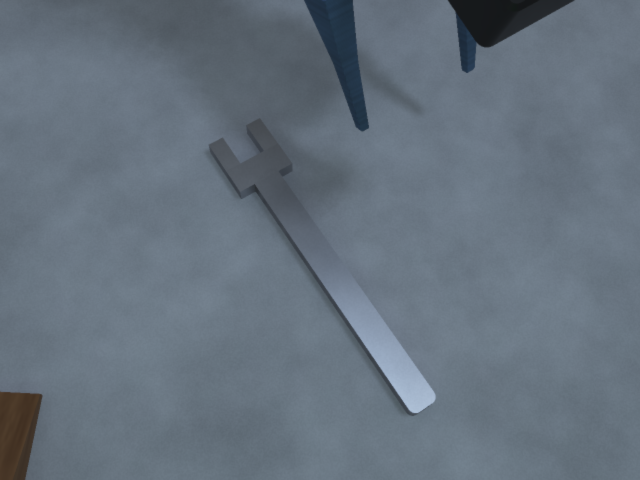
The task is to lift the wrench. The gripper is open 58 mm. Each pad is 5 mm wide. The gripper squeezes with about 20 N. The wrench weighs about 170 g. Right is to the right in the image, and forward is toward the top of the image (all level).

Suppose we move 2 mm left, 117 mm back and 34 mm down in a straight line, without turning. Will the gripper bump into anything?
No
